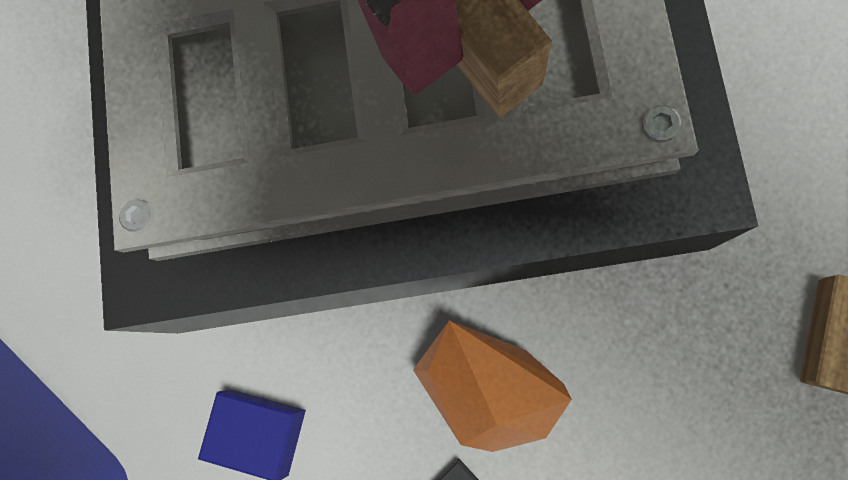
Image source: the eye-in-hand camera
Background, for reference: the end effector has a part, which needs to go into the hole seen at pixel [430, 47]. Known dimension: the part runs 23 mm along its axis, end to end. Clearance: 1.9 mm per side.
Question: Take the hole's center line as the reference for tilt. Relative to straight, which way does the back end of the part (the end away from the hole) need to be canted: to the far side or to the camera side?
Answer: Far side

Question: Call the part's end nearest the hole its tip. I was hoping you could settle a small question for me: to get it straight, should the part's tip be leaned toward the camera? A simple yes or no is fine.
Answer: Yes

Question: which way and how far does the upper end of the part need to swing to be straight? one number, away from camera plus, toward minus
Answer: +7°

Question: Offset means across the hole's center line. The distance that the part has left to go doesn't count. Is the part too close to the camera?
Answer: Yes.

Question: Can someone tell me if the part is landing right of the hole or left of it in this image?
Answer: It's landing right of it.

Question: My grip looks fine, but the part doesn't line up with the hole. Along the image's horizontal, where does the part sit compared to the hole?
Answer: To the right of it.

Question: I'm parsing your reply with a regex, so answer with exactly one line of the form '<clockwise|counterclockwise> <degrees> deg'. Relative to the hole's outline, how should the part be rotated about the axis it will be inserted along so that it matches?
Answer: clockwise 28 deg

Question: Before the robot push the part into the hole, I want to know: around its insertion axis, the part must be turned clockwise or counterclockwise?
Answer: Clockwise

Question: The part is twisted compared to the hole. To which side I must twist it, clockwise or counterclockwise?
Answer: Clockwise
